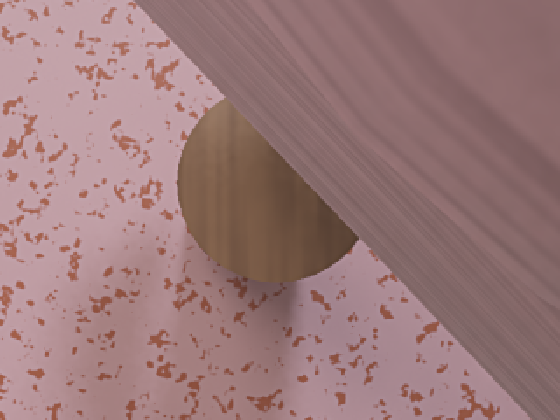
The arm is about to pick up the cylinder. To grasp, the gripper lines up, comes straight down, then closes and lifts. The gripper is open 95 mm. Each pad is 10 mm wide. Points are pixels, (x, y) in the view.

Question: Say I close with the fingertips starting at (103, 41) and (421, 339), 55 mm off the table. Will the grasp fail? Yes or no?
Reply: No
